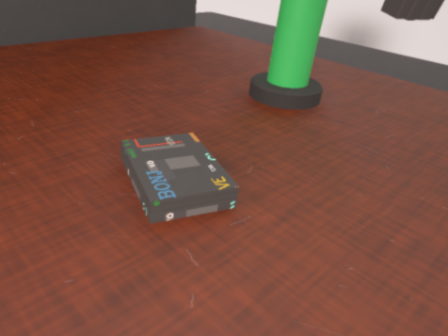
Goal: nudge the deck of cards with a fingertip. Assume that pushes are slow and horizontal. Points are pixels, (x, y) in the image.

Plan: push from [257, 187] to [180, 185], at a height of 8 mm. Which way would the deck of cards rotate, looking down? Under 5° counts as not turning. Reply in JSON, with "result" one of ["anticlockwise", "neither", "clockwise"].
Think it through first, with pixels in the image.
In the image, it goes mostly left.
The center of mass is at [174, 171].
The push's line passes below the center of mass.
Pushing left, below the center of mass, turns it clockwise.
Answer: {"result": "clockwise"}
